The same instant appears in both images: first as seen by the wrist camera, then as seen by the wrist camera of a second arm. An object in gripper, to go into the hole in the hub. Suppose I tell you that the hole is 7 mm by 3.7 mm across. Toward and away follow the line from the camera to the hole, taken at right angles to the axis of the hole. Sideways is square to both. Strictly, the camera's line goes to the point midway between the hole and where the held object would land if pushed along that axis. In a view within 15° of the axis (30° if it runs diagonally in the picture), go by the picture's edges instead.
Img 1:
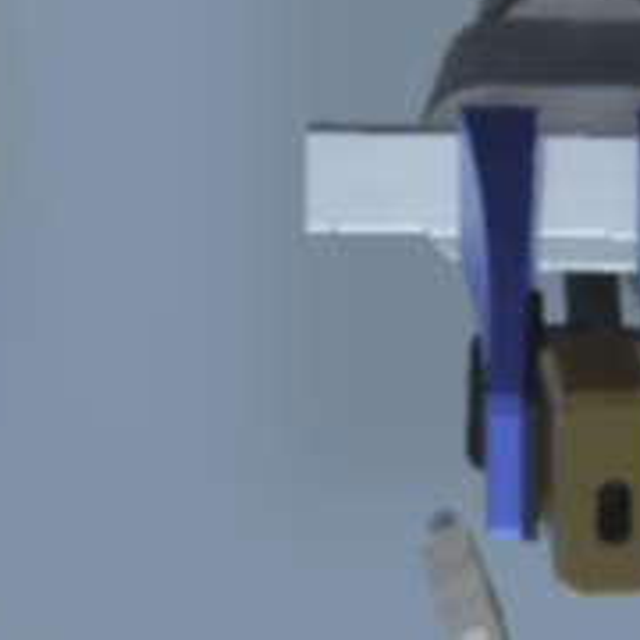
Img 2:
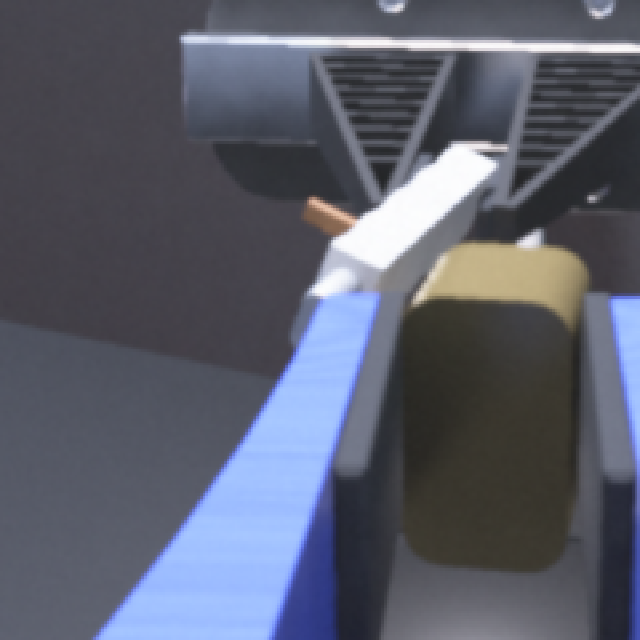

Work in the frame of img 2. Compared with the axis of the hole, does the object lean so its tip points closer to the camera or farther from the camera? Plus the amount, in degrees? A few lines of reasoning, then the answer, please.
Tip at x=312, y=323
50 mm back along its center line: x=460, y=191
If it were straight, that would be at x=418, y=189
The difference has a component of 20.7 px closer to the camera
At about 7.72 px/mm, that's 20.7 / 7.72 = 2.7 mm
Its rear end leans asin(2.7 / 50) = 3° that way, so its tip points farther from the camera
=> 3 degrees farther
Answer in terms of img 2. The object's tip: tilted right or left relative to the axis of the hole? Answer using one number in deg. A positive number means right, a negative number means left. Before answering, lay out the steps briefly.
Tip at x=312, y=323
50 mm back along its center line: x=460, y=191
If it were straight, that would be at x=418, y=189
The difference has a component of 37.4 px right
At about 8.13 px/mm, that's 37.4 / 8.13 = 4.6 mm
Its rear end leans asin(4.6 / 50) = 5° that way, so its tip points left
=> -5
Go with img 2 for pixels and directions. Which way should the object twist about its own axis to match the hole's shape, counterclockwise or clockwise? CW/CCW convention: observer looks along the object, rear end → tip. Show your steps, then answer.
Across its tip, its midline runs from x=296, y=315 to x=328, y=332
Matched to the hole, that would run from x=295, y=321 to x=330, y=325
So it's rolled about 22° counterclockwise
=> clockwise
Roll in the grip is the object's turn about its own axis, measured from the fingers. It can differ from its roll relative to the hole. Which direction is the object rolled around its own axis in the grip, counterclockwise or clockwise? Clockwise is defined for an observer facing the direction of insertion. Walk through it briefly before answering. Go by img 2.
Across its tip, its midline runs from x=296, y=315 to x=328, y=332
Square in the fingers, that would run from x=295, y=321 to x=330, y=325
So it's rolled about 22° counterclockwise
=> counterclockwise
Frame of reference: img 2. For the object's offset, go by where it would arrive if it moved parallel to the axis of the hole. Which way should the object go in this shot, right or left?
It should go right.
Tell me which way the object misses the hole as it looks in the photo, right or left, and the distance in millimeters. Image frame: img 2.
Left, 17.2 millimeters
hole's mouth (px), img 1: x=614, y=512
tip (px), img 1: x=448, y=537
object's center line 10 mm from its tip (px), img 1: x=463, y=589
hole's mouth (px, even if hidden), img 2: x=512, y=351
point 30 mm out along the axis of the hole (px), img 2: x=552, y=255
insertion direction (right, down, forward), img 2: [-0.16, 0.30, -0.94]
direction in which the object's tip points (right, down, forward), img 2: [-0.27, 0.29, -0.92]
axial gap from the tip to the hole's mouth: 2.9 mm
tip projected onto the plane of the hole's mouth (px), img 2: x=304, y=334
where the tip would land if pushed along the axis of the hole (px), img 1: x=446, y=523
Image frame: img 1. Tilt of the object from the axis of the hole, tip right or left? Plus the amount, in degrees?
6 degrees left
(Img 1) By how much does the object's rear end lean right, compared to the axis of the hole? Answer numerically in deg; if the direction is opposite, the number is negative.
+6
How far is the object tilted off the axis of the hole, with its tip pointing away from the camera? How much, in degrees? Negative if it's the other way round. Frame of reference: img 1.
-1
